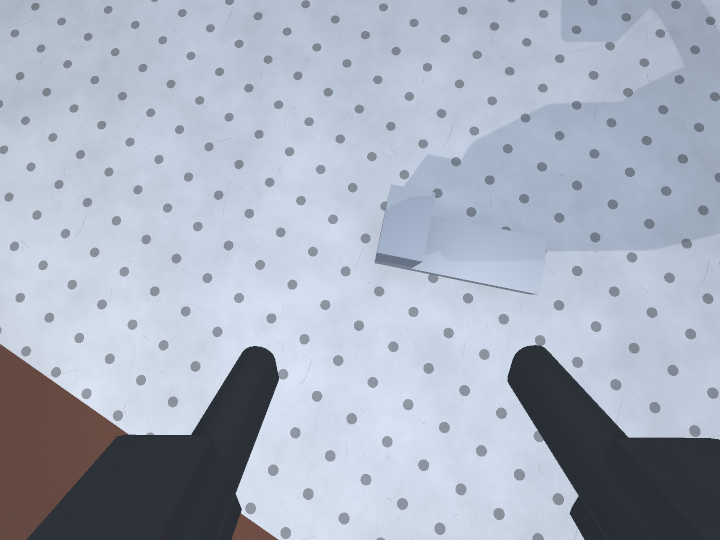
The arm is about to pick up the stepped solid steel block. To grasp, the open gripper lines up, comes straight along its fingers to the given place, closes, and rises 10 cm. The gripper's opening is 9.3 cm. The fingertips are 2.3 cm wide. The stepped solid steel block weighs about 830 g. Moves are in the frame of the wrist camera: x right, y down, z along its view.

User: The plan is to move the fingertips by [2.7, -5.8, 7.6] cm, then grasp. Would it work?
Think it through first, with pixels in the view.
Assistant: Open fingertips: [351, 243] and [484, 242]
Their height above the table: 2.6 cm
Way in: clear.
The fingers overlap it by 3.0 cm from their tips.
Width at the pads: 3.0 cm
Once gripped, the pads press on it about 5° from head-on.
Weight: about 830 g
Center of mass: [434, 242]
The pads can hold that.
Answer: Yes

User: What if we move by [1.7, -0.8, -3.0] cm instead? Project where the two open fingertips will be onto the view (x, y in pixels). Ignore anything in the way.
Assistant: [304, 375] and [629, 375]
